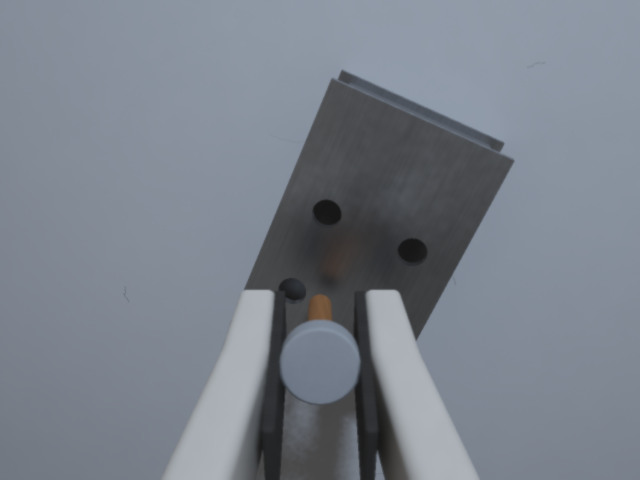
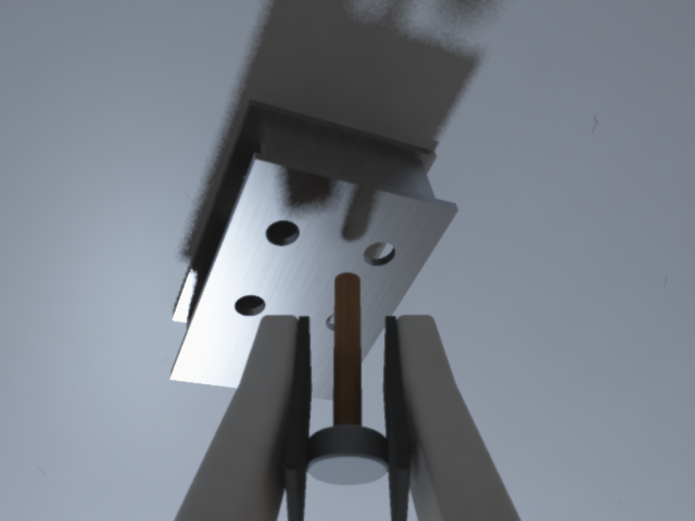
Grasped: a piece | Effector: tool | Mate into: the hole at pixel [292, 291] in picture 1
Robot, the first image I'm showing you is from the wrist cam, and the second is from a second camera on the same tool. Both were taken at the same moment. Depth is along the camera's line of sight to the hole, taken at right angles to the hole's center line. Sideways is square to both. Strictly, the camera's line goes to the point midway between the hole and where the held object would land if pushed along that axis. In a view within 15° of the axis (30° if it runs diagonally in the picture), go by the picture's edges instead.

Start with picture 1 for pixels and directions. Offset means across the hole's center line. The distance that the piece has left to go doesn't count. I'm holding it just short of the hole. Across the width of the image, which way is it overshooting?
To the right.
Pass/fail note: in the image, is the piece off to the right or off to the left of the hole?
Off to the right
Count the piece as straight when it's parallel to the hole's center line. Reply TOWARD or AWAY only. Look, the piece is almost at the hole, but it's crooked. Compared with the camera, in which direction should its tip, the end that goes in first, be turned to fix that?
TOWARD
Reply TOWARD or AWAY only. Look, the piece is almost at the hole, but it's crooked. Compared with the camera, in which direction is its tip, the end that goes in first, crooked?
AWAY
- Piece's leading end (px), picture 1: (319, 305)
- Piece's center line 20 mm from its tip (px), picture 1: (319, 328)
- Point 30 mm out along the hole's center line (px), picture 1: (268, 343)
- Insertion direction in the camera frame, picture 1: [0.14, -0.33, 0.93]
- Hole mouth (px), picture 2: (379, 254)
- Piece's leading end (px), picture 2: (347, 280)
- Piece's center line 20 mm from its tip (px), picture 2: (347, 356)
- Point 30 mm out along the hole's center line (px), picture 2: (404, 351)
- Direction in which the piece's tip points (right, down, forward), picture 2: [0.00, -0.80, 0.60]
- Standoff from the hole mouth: 7.7 mm
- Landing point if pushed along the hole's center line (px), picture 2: (342, 257)
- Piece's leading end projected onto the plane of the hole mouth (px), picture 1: (324, 293)
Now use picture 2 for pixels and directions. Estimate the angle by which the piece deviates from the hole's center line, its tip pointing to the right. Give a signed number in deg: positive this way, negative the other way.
10
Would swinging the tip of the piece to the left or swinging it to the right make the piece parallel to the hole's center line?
Left
